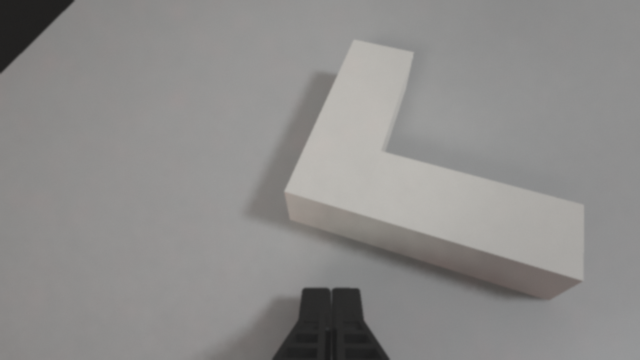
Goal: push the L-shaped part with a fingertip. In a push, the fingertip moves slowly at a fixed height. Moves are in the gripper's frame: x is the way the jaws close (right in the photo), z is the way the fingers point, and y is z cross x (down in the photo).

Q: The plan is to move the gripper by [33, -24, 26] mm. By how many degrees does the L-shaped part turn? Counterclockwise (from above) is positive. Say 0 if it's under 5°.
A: 17
